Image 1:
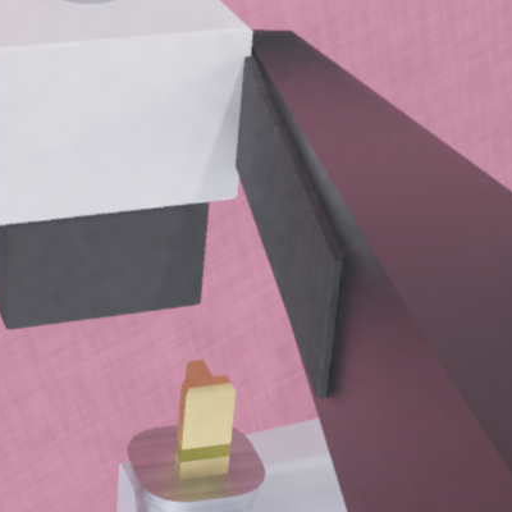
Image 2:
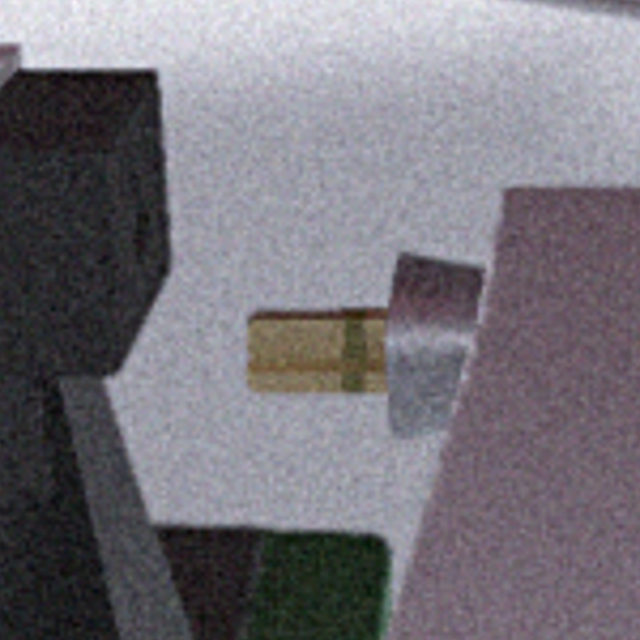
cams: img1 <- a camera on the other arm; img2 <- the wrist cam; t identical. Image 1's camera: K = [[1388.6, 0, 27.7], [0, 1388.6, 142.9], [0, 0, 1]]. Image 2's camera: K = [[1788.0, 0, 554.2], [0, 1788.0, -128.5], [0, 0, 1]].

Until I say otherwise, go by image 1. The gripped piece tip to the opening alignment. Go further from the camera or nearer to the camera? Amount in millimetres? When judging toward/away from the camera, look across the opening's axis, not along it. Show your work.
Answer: Image 1: tip at x=203, y=372, opening at x=76, y=268
Image 2: tip at x=250, y=345, opening at x=141, y=215
Let g be the gap along the axis, d the offset away from image 1's camera, and s the offset to the right in image 1
s ≈ 11.0 mm
In image 1 it looks 8.3 mm out along the axis: 0.85 g - 0.52 d + 0.03 s = 8.3
In image 2 it looks 8.1 mm across the axis (down is positive): -0.71 d + 0.7 s = 8.1
Solving: g = 9.0 mm, d = -0.6 mm
Answer: Further, 0.6 mm
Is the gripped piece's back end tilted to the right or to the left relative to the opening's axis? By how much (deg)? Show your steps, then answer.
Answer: Tip at x=203, y=372
10 mm back along its center line: x=194, y=467
If it were straight, that would be at x=194, y=467
The difference has a component of 0.0 px to the right
At about 11.58 px/mm, that's 0.0 / 11.58 = 0.0 mm
Its back end leans asin(0.0 / 10) = 0° that way
Answer: 0 degrees
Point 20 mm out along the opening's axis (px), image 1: x=69, y=461
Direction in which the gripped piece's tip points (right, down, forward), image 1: [0.02, -0.90, -0.44]
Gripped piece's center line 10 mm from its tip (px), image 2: x=408, y=344
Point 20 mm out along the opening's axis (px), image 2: x=435, y=213
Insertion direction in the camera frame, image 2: [-1.00, 0.01, 0.02]
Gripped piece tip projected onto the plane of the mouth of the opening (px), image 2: x=107, y=346
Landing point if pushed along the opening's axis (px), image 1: x=211, y=281
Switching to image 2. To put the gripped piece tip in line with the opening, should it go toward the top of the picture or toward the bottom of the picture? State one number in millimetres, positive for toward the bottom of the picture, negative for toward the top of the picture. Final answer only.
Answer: -8.3
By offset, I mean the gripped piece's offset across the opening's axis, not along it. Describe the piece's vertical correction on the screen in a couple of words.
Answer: Move it up
